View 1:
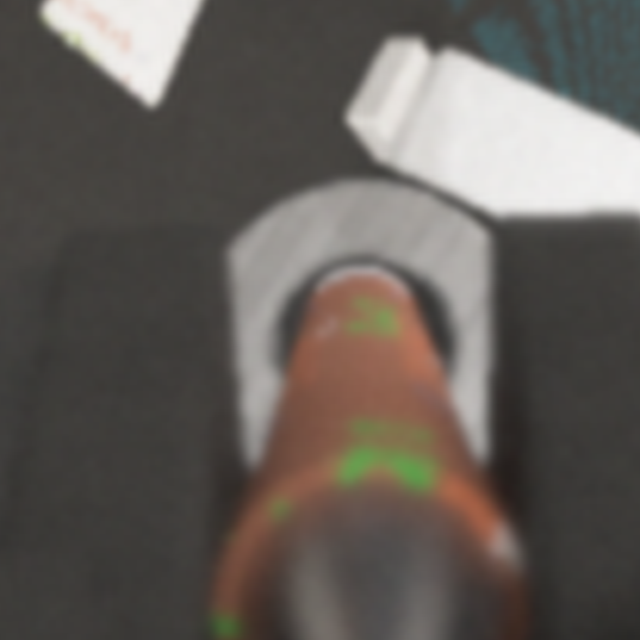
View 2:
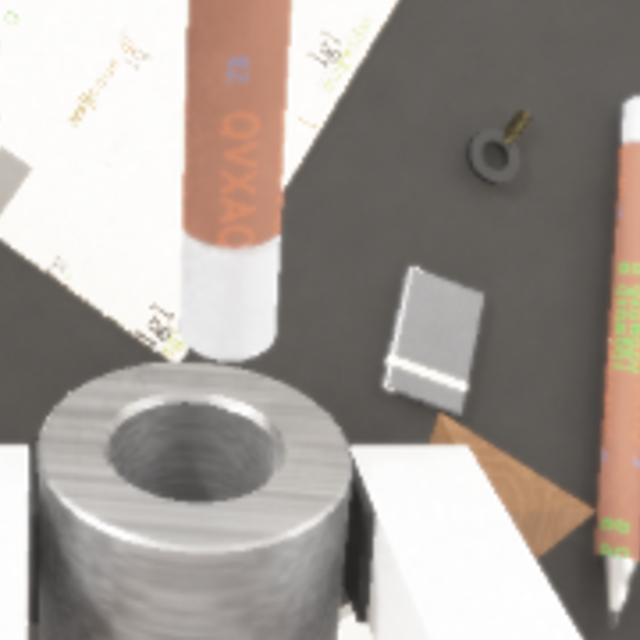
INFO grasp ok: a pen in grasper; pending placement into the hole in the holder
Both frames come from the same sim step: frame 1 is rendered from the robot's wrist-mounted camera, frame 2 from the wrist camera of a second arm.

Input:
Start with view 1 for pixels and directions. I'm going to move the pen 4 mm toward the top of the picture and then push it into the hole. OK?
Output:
No. That move goes the wrong way. Move the pen 4 mm toward the bottom of the picture. Then push it straight in.
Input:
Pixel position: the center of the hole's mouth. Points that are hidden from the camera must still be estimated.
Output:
(364, 347)
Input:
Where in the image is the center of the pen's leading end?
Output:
(361, 318)
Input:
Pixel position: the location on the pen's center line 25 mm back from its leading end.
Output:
(362, 343)
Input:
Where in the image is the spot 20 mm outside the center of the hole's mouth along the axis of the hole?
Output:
(365, 369)
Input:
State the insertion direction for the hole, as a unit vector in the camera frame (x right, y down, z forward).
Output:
[0.07, -0.22, 0.97]
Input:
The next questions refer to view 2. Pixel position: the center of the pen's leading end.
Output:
(225, 340)
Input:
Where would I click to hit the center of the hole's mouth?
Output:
(192, 444)
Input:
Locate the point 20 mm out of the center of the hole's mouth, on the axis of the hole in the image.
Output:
(198, 272)
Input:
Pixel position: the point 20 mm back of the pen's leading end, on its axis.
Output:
(233, 160)
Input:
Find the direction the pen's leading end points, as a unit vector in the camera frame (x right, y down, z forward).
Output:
[0.01, 0.93, 0.36]
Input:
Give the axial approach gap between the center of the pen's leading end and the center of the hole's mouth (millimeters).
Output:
11
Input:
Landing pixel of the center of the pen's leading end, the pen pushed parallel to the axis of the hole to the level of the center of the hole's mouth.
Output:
(222, 433)
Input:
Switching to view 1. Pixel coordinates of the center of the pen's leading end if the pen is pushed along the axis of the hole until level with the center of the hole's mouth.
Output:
(361, 309)
